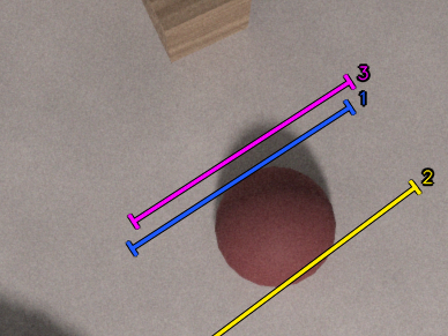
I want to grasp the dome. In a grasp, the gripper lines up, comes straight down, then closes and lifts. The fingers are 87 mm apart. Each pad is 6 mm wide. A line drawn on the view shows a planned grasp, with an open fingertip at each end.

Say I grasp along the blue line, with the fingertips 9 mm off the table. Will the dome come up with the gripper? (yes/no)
no
